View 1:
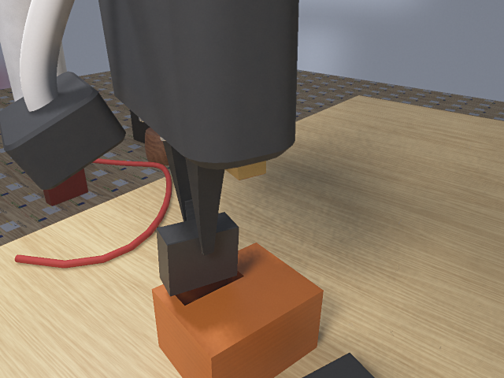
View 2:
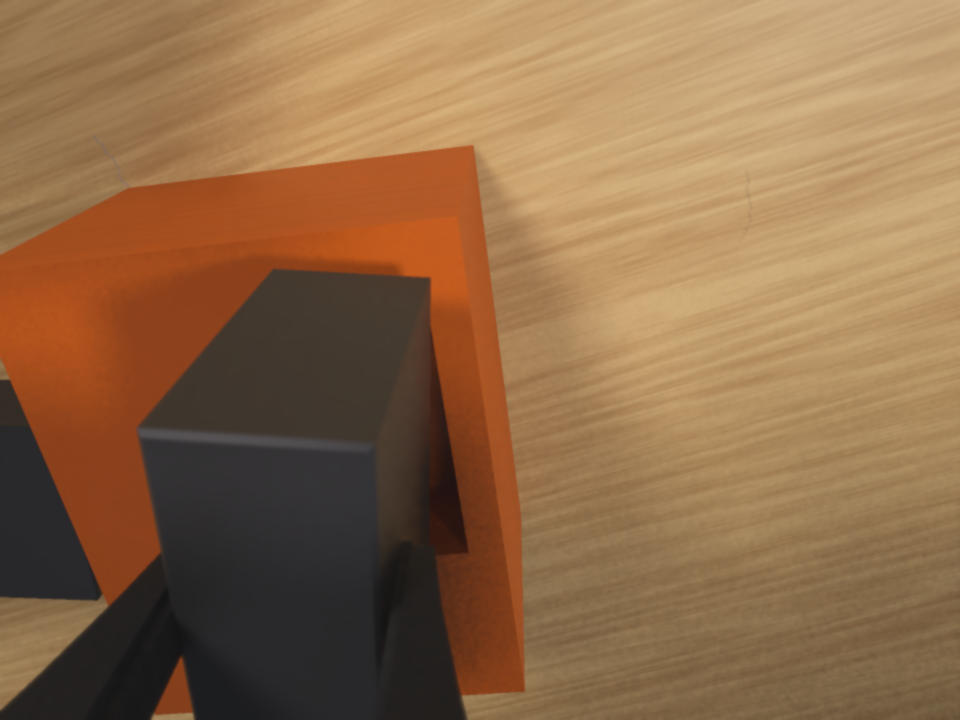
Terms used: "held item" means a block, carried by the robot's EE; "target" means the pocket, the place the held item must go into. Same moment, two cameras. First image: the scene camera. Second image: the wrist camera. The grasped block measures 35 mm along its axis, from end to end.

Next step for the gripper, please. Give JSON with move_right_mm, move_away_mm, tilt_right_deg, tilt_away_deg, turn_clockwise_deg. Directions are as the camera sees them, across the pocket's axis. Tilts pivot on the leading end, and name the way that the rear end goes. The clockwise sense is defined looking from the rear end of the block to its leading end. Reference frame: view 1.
{"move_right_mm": 4.8, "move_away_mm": 3.5, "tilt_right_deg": -2, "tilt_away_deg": 1, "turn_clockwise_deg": -9}
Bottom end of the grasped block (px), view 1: [198, 277]
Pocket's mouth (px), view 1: [207, 282]
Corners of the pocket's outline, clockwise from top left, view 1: [168, 288], [226, 261], [244, 276], [184, 305]
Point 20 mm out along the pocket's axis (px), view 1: [205, 255]
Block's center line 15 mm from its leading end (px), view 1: [198, 256]
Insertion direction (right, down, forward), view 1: [-0.01, 0.89, 0.45]
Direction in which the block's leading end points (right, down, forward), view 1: [-0.05, 0.89, 0.46]
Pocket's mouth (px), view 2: [380, 436]
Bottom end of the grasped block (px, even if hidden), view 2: [359, 426]
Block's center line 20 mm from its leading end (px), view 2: [320, 529]
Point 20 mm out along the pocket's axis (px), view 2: [354, 528]
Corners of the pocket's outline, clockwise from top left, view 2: [278, 301], [423, 285], [468, 553], [345, 562]
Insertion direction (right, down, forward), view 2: [0.03, -0.43, 0.90]
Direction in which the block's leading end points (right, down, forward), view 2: [0.06, -0.45, 0.89]
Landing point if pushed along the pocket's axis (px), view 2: [368, 399]
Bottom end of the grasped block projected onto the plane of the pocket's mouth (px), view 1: [199, 286]
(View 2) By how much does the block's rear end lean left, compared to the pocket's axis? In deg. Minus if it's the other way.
1
